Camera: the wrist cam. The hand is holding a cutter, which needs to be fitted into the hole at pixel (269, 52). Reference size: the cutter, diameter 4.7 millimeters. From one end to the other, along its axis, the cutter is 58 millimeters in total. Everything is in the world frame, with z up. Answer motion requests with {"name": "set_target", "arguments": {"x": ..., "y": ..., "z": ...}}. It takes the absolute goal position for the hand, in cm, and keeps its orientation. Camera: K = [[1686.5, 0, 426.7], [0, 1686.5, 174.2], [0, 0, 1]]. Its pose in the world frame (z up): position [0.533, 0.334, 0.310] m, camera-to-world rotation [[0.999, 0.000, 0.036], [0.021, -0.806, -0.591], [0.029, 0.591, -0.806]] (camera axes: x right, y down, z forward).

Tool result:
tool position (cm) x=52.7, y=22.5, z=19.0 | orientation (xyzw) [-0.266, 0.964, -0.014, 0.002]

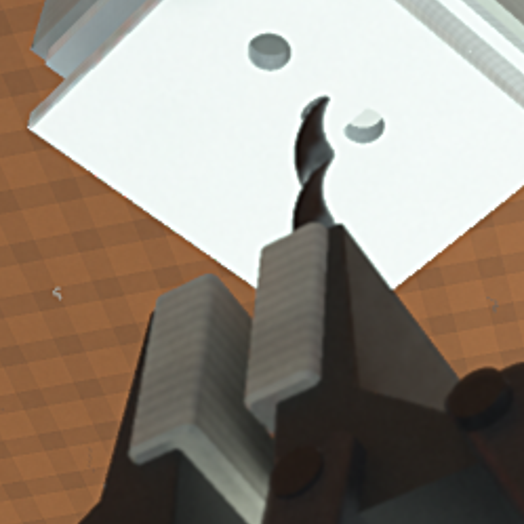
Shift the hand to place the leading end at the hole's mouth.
{"name": "set_target", "arguments": {"x": 52.1, "y": 22.7, "z": 18.0}}
